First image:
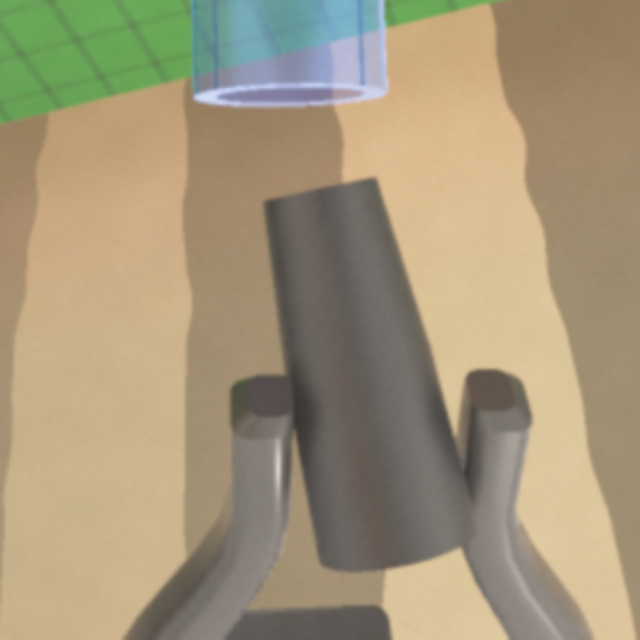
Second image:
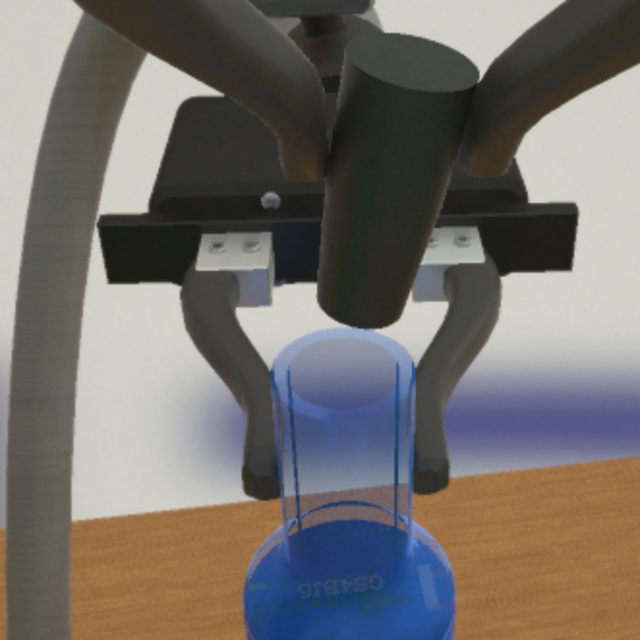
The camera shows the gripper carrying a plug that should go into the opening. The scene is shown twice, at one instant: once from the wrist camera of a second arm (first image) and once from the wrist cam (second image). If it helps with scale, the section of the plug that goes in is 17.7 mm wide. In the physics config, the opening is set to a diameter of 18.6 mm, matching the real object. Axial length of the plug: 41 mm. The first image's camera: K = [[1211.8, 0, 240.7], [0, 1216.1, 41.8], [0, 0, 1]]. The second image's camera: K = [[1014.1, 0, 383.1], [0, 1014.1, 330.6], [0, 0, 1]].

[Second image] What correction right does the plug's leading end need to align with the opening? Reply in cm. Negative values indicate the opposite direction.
-0.30
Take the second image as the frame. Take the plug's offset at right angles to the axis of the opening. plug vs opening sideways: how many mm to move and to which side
3.0 mm, left
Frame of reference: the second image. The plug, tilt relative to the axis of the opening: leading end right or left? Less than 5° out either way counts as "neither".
left
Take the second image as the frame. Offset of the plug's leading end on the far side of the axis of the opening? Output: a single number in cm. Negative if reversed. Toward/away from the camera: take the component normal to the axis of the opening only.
0.34
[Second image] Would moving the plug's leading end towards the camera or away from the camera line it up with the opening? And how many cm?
towards, 0.34 cm
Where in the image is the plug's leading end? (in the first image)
[319, 189]
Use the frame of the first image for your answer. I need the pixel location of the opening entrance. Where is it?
[290, 95]
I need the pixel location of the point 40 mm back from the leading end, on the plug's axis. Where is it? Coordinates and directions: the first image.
[395, 531]
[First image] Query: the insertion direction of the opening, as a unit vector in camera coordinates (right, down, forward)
[-0.02, -0.99, 0.15]
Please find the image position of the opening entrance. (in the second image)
[343, 371]
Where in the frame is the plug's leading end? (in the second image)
[359, 302]
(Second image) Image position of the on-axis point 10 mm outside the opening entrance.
[341, 323]
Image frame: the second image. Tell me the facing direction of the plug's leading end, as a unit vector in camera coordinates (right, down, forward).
[-0.19, 0.78, 0.60]
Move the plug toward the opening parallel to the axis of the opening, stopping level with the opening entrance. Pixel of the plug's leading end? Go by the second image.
[360, 358]
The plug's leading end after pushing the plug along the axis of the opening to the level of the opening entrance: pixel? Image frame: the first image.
[316, 92]
